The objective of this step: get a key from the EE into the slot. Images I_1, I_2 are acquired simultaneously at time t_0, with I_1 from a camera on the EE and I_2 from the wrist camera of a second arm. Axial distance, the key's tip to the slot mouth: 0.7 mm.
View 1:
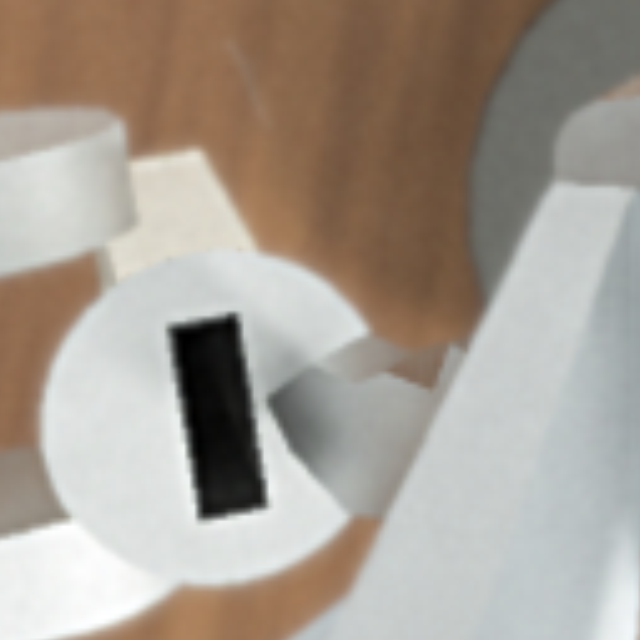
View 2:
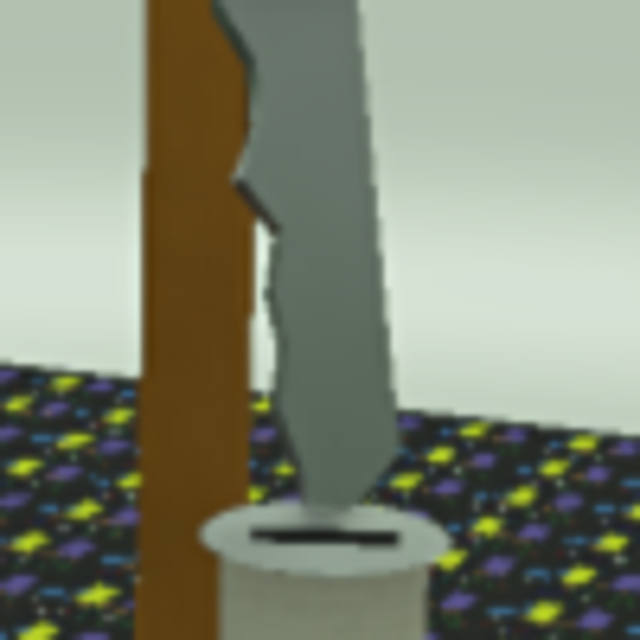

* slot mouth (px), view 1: (218, 417)
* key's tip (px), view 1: (304, 409)
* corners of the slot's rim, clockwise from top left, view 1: (165, 324), (238, 311), (270, 508), (198, 523)
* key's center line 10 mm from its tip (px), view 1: (407, 412)
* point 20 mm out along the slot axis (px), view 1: (266, 536)
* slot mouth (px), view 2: (326, 537)
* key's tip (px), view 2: (330, 508)
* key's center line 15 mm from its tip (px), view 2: (307, 256)
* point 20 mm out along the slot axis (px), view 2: (338, 194)
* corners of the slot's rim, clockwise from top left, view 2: (251, 527), (400, 532), (401, 548), (250, 542)
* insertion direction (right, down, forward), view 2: [-0.04, 0.95, 0.32]
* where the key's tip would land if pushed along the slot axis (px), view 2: (330, 520)
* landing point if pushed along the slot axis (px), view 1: (302, 405)
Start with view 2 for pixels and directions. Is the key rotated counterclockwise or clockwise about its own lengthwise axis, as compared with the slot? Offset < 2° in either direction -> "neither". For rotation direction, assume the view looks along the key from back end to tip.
counterclockwise
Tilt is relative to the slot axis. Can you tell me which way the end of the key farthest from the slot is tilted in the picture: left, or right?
Left
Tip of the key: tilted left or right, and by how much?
Right by 7°
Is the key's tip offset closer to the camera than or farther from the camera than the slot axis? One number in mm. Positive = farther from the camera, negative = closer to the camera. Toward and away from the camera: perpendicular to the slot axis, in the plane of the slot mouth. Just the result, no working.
3.5
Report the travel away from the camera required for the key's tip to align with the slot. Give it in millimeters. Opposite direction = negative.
-3.5
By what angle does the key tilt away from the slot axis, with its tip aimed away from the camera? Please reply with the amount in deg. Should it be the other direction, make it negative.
-19
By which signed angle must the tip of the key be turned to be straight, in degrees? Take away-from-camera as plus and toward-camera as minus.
+19°
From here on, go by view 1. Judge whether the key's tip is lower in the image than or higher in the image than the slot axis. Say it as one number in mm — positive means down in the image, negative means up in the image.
-0.3
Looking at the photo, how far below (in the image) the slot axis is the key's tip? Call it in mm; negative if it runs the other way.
-0.3
